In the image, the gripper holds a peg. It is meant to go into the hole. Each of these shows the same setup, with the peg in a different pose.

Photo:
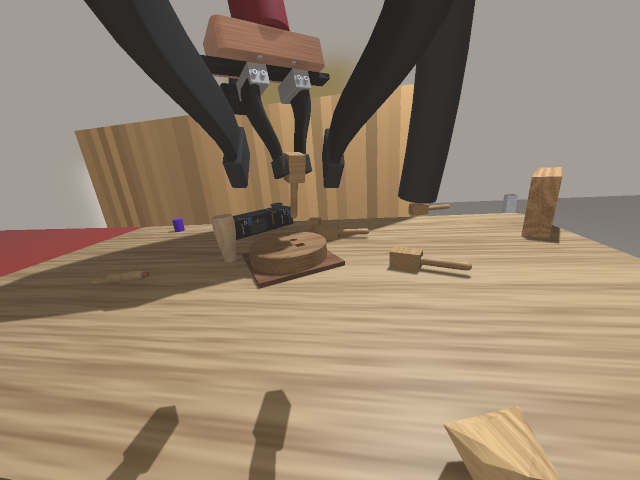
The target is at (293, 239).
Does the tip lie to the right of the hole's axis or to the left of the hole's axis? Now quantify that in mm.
right, 3.1 mm

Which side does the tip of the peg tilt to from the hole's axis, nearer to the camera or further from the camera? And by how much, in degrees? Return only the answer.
further, 9°
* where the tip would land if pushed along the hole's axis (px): (296, 239)
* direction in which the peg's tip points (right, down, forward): [-0.04, 0.89, 0.45]

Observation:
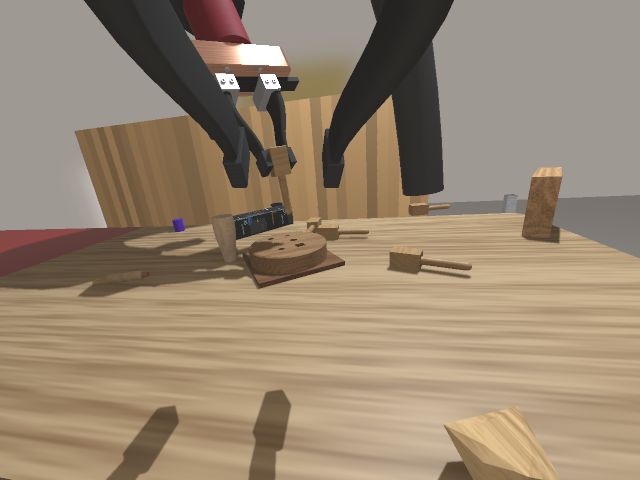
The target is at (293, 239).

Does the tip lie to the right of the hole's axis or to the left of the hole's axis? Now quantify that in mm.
left, 1.0 mm

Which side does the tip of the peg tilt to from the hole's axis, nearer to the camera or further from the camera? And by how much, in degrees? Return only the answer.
nearer, 1°
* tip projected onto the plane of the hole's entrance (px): (292, 241)
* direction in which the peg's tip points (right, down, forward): [0.17, 0.94, 0.30]

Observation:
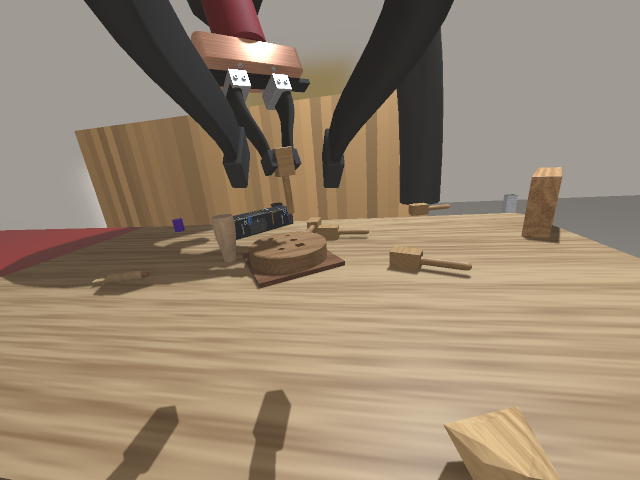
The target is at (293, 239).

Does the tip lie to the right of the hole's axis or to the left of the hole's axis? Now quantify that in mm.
right, 1.3 mm

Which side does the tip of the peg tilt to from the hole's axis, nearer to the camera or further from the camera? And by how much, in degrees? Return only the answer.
0°
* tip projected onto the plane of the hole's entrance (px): (294, 239)
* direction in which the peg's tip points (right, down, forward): [0.13, 0.94, 0.31]

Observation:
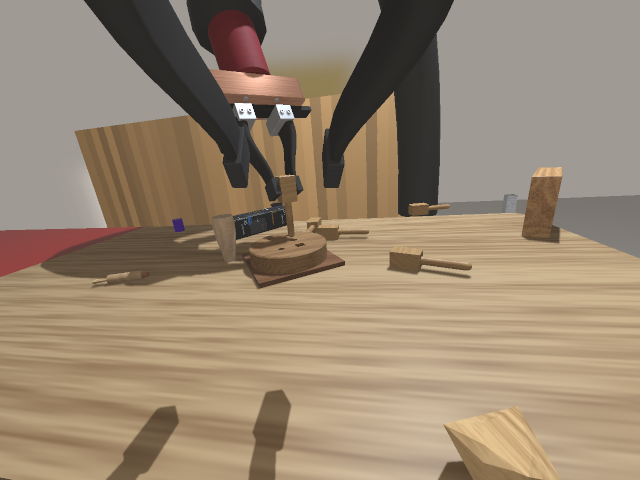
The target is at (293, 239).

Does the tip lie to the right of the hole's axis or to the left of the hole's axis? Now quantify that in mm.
left, 1.3 mm

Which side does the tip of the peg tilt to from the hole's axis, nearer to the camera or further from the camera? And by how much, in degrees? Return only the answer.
0°
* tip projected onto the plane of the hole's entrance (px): (291, 238)
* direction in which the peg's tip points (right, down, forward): [0.08, 0.95, 0.31]

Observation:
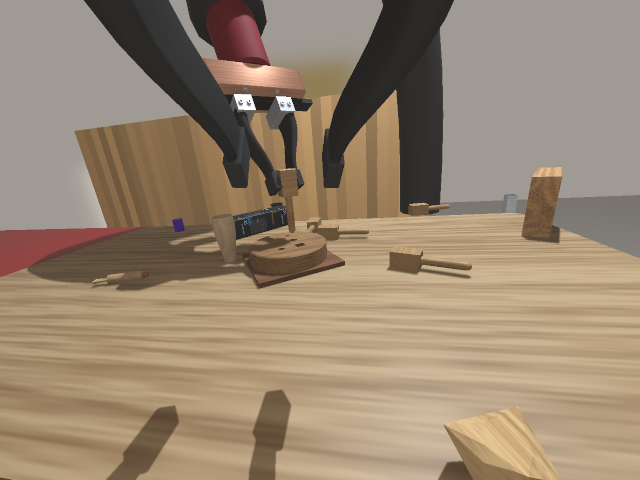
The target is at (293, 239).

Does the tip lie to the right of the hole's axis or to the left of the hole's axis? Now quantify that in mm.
0.0 mm

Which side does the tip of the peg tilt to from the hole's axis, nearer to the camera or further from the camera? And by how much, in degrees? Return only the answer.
0°
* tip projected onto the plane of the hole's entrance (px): (293, 239)
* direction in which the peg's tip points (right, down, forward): [0.08, 0.95, 0.31]

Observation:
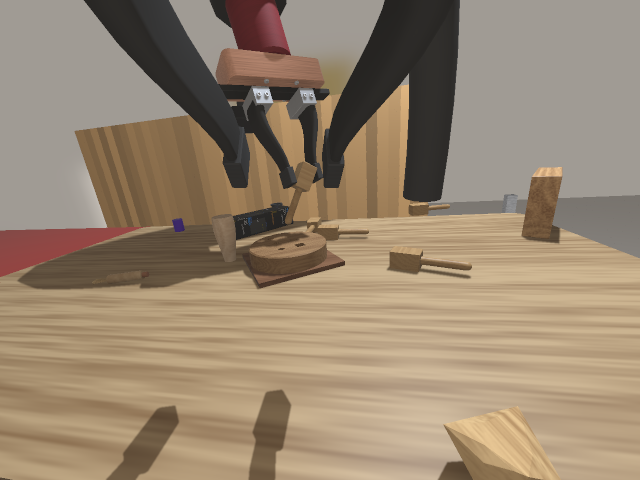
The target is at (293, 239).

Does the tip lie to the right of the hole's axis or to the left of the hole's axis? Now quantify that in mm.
left, 4.5 mm

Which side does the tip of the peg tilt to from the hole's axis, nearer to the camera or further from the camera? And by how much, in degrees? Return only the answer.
nearer, 18°
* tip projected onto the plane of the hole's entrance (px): (289, 241)
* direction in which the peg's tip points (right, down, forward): [-0.32, 0.95, -0.04]

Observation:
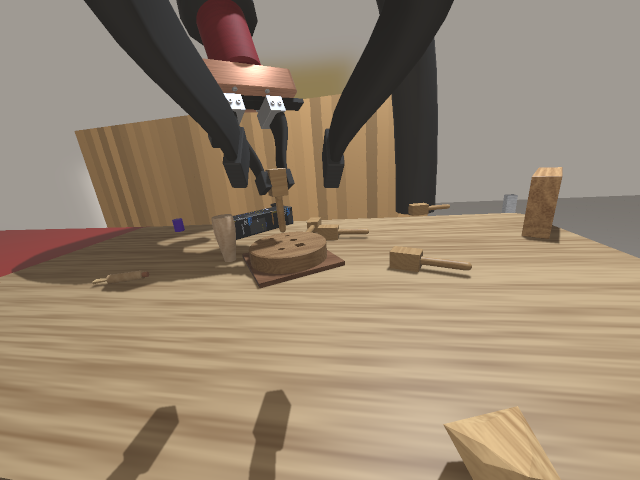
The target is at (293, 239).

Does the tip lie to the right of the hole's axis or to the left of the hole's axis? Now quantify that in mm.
left, 9.7 mm

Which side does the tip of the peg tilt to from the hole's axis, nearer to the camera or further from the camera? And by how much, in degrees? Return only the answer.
0°
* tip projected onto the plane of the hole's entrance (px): (284, 240)
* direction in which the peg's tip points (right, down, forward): [0.08, 0.95, 0.31]

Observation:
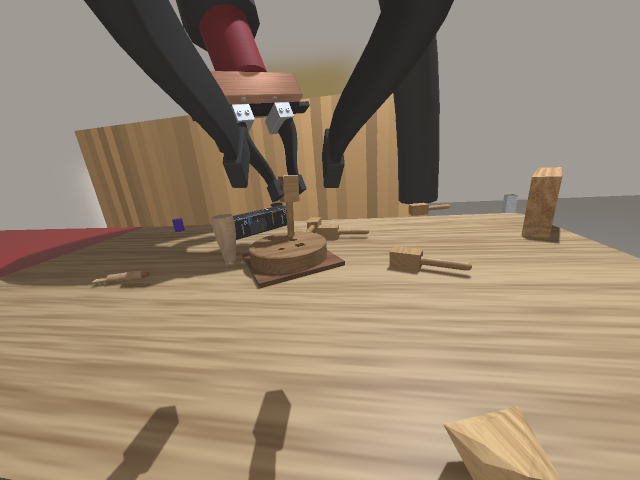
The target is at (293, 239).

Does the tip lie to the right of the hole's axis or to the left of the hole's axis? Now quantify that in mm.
left, 2.0 mm

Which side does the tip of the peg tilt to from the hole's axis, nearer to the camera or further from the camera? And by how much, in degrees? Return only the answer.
nearer, 4°
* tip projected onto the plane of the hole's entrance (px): (291, 239)
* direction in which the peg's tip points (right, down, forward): [0.03, 0.97, 0.23]
